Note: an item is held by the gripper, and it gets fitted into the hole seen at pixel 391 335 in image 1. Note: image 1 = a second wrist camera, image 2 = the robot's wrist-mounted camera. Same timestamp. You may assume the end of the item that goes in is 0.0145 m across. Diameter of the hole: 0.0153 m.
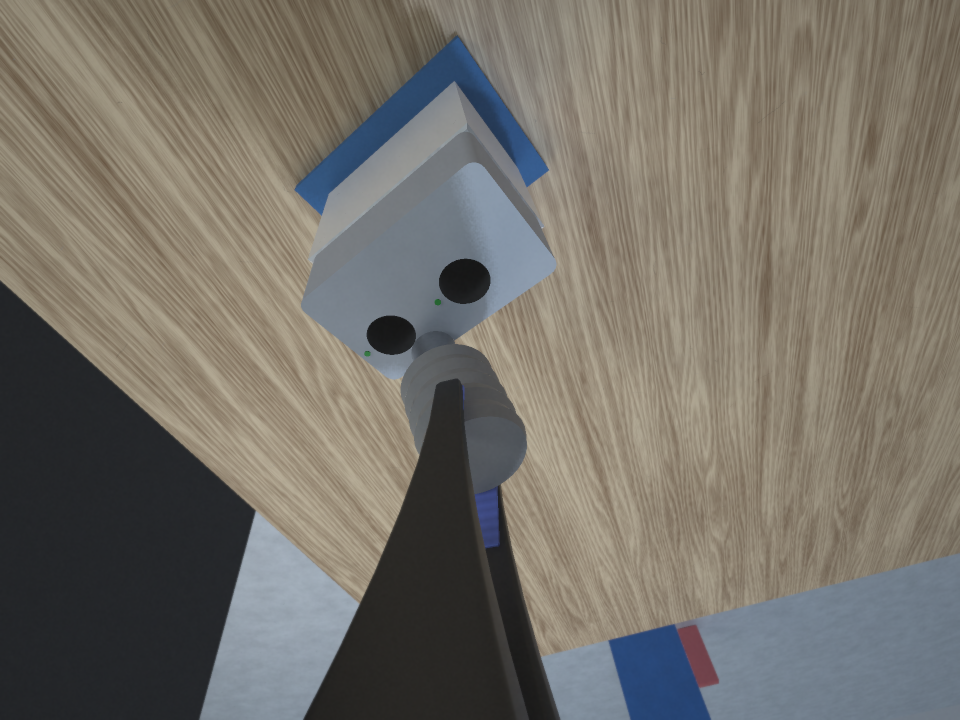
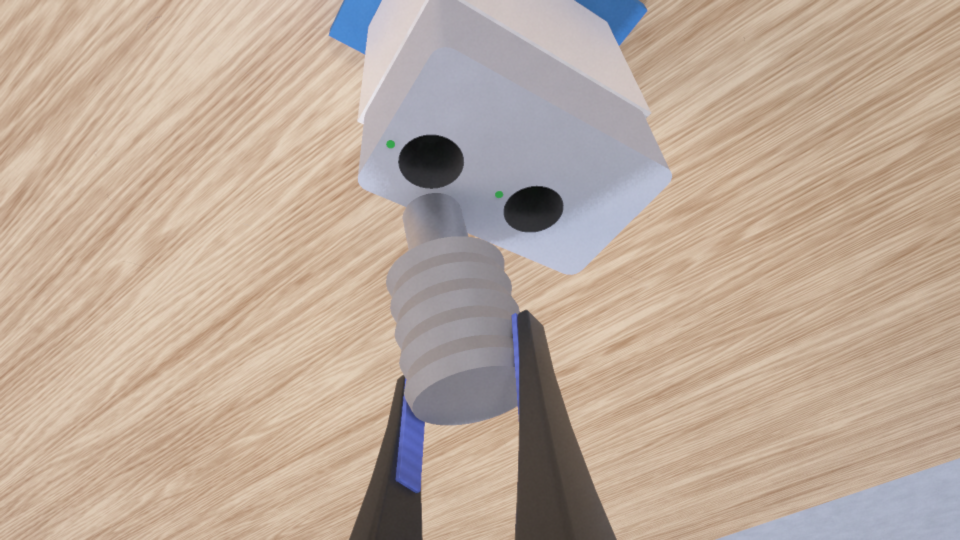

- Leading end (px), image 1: [433, 349]
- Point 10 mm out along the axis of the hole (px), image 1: [390, 355]
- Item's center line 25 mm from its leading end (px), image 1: [452, 396]
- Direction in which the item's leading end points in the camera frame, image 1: [-0.29, -0.53, 0.79]
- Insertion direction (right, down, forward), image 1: [-0.10, -0.63, 0.77]
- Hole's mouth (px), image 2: [431, 162]
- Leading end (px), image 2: [431, 212]
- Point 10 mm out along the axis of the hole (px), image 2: [432, 189]
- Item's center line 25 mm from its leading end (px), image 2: [450, 295]
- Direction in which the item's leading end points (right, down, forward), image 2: [-0.22, -0.79, 0.58]
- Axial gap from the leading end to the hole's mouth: 2 mm
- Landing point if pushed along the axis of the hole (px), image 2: [431, 208]
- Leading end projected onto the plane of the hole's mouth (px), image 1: [433, 346]
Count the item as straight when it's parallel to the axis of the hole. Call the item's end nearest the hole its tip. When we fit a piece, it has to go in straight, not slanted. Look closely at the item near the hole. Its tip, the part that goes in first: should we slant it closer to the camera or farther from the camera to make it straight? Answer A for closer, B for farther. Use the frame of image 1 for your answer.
A
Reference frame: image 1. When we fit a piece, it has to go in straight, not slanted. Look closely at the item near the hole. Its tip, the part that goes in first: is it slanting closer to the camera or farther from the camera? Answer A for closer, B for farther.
B
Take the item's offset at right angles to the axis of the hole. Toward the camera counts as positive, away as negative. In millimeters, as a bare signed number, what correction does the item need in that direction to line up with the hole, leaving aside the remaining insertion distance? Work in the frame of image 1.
4
